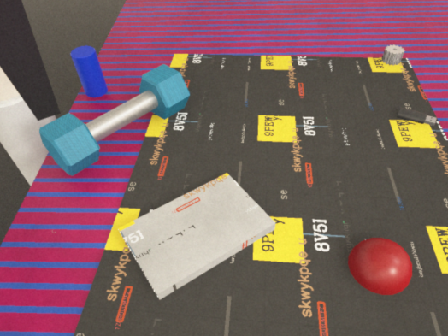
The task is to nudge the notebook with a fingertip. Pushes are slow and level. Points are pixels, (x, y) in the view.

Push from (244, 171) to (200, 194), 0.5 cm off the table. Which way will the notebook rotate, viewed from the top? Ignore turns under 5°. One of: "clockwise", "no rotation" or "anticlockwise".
anticlockwise
